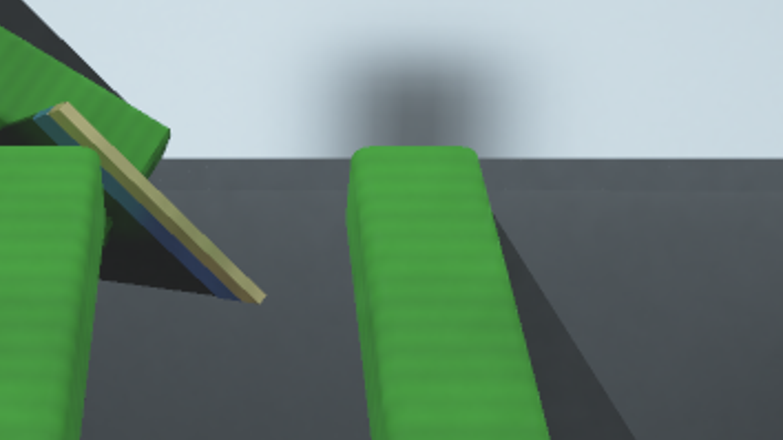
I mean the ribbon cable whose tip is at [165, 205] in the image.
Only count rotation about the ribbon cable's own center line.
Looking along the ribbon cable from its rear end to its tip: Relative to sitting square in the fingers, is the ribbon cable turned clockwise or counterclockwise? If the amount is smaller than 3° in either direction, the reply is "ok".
counterclockwise

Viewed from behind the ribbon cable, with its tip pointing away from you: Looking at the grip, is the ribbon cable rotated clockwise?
no

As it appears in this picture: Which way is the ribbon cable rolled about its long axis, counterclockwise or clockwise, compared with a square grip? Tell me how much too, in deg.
7° clockwise

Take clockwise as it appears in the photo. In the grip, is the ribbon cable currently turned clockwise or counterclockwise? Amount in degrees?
7° clockwise
